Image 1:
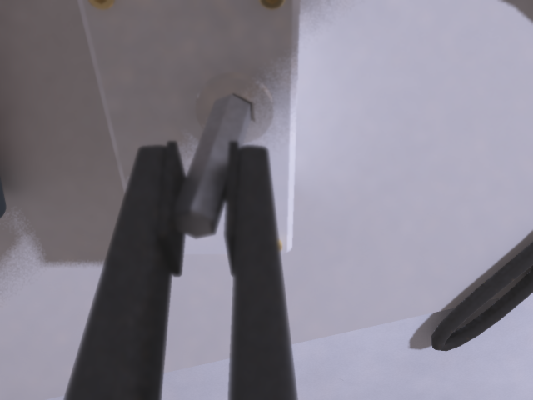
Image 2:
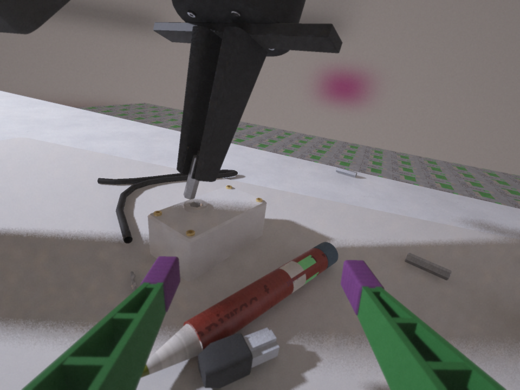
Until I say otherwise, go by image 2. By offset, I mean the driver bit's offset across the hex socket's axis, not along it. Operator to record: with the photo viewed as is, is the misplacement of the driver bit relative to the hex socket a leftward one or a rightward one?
Leftward

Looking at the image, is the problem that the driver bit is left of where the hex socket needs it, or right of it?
It's left of it.

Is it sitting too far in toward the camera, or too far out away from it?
Too far in toward the camera

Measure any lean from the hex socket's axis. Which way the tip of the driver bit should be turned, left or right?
It should be turned to the right.
